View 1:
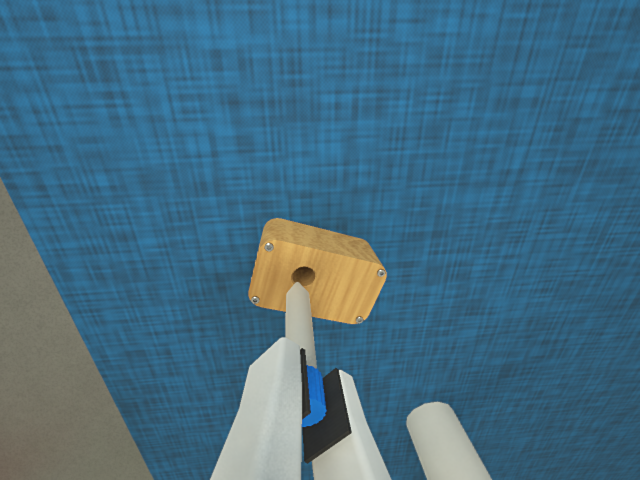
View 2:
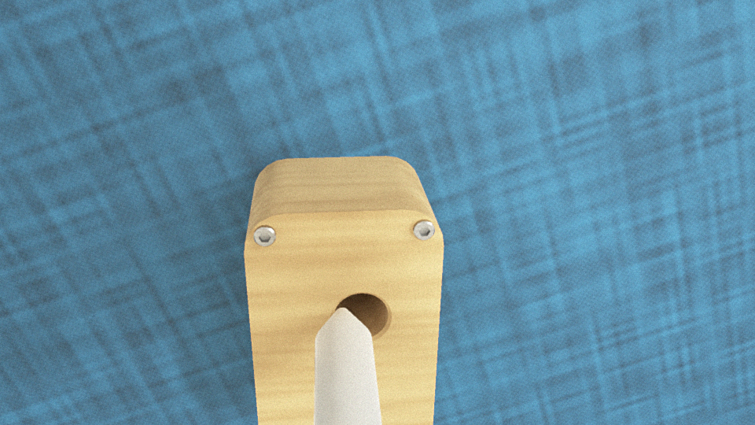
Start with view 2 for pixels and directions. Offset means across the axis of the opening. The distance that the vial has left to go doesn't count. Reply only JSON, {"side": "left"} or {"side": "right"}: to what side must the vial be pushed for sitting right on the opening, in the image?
{"side": "right"}
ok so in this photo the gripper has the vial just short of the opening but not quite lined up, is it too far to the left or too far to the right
too far to the left
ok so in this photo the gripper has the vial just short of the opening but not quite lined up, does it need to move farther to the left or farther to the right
farther to the right
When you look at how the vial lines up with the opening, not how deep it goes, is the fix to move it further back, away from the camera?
Yes
